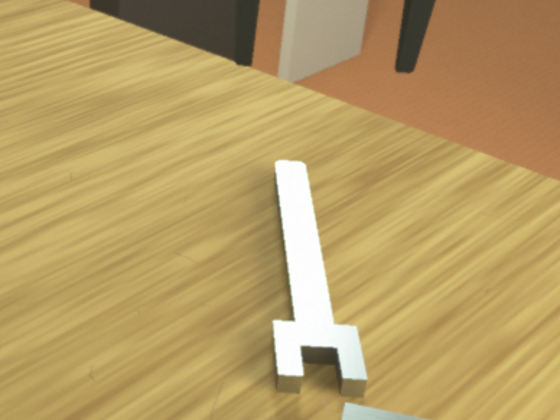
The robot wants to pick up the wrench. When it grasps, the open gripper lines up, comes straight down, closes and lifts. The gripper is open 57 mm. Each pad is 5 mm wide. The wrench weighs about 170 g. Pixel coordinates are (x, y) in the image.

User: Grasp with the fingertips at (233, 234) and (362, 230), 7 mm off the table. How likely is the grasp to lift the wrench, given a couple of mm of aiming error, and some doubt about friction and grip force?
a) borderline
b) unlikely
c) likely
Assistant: a
